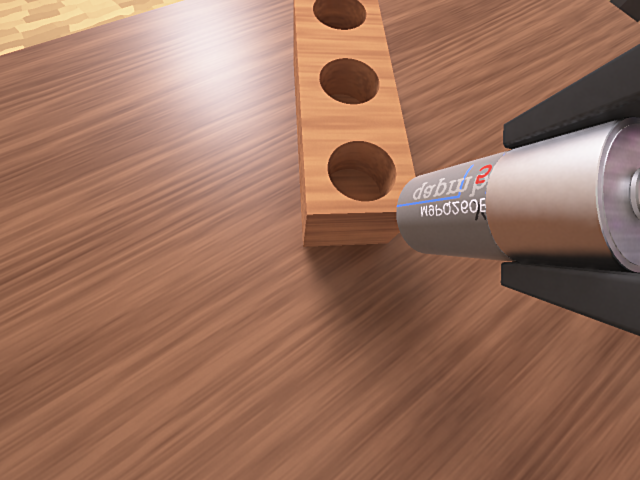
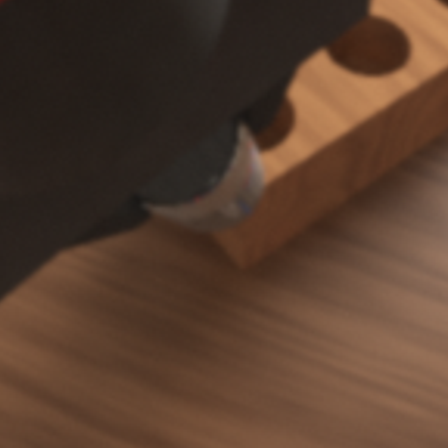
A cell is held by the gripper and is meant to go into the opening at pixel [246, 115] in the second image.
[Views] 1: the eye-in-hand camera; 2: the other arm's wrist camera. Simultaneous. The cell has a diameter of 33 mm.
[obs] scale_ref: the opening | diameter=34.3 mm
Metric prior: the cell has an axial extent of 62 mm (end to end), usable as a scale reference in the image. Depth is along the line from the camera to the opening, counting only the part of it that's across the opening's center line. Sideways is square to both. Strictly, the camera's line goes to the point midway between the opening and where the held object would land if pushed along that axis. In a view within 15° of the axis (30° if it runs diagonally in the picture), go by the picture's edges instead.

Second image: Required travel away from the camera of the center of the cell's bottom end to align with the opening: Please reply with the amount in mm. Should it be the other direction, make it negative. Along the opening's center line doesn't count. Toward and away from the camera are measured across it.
35

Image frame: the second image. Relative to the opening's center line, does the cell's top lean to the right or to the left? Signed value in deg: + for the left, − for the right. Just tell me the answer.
7.0

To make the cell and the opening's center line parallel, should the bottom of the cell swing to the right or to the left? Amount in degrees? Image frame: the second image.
7.0° left

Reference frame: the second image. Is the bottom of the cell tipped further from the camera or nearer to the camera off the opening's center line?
further
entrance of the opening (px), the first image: (362, 169)
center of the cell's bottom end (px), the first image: (428, 214)
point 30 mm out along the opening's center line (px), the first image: (380, 127)
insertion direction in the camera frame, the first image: [-0.09, 0.34, 0.94]
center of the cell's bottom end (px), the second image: (210, 179)
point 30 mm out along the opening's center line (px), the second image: (245, 57)
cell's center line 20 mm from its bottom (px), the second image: (199, 167)
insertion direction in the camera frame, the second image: [0.00, 0.51, 0.86]
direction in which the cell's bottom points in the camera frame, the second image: [0.09, 0.11, 0.99]
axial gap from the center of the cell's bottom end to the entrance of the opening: 13 mm
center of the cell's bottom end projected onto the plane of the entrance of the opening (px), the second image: (213, 201)
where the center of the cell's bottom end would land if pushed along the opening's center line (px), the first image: (415, 225)

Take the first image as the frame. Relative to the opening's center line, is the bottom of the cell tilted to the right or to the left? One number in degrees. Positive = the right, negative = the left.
-24.1

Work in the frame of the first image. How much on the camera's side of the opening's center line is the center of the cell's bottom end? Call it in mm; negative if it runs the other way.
9

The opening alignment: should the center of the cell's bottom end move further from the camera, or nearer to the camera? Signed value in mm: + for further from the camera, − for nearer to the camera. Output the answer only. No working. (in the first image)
9
